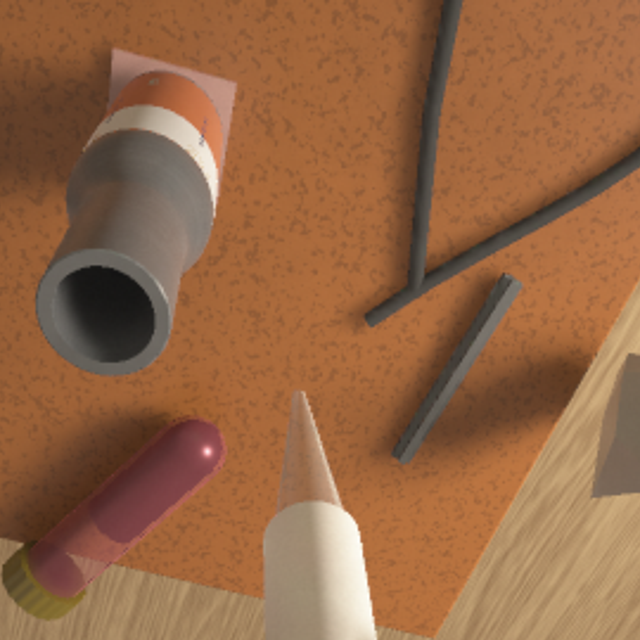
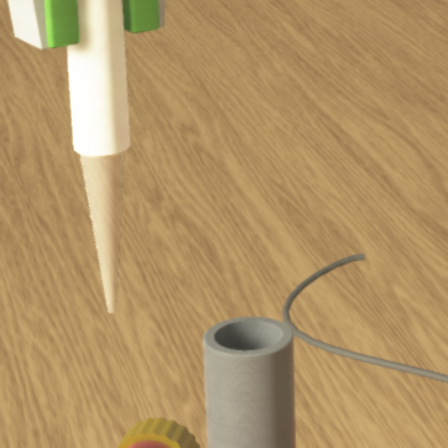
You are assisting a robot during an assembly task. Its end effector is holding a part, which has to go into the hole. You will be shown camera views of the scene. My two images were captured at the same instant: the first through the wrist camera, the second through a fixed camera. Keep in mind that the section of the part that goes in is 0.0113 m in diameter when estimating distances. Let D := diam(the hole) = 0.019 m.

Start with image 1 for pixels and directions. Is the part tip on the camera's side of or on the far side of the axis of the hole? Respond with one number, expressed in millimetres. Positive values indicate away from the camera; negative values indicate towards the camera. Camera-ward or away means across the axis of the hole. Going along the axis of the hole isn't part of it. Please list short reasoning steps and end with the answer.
Image 1: tip at (298, 394), hole at (104, 316)
Image 2: tip at (112, 311), hole at (248, 335)
Let g be the gap along the axis, d the offset away from image 1's camera, and s the offset to the right in image 1
s ≈ 37.1 mm
In image 1 it looks -0.2 mm out along the axis: 0.4 g + 0.88 d - 0.24 s = -0.2
In image 2 it looks 8.0 mm out along the axis: 0.9 g + 0.4 d - 0.17 s = 8.0
Solving: g = 14.4 mm, d = 3.3 mm
So: +3.3
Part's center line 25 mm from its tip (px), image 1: (305, 464)
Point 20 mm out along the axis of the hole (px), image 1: (88, 361)
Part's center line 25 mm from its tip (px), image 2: (107, 224)
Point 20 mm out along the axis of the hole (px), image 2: (246, 269)
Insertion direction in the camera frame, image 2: [-0.03, 0.94, 0.34]
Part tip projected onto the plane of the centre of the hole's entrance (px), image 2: (115, 360)
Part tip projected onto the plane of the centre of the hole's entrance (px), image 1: (295, 361)
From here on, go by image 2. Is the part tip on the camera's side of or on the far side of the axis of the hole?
Camera's side
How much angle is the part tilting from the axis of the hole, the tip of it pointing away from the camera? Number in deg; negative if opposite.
0
